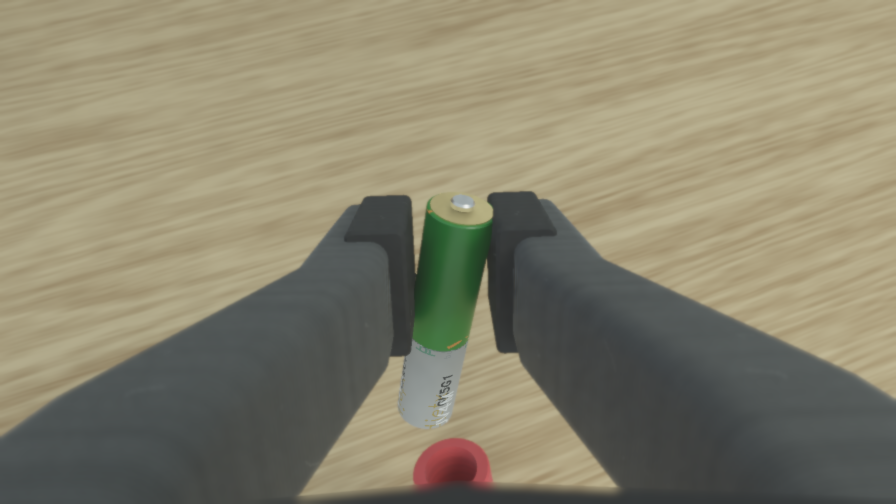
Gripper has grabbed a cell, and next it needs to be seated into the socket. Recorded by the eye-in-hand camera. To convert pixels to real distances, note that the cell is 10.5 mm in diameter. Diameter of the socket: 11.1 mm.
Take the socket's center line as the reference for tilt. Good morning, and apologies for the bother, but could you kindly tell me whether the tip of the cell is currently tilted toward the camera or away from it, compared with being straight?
Away
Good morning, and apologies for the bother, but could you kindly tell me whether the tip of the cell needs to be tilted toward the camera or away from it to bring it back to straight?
Toward
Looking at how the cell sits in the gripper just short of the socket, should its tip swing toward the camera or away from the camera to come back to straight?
Its tip should swing 4° toward the camera.
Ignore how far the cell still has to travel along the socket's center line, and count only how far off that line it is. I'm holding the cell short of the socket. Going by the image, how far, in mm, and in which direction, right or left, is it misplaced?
1.8 mm, left
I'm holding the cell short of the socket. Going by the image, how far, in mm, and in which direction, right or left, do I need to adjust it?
1.8 mm, right
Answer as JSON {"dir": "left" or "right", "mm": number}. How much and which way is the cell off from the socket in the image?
{"dir": "left", "mm": 1.8}
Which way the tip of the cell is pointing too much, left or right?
It points too much to the left.
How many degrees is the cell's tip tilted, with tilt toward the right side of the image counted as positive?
-17°
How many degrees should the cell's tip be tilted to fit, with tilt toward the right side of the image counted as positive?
17°
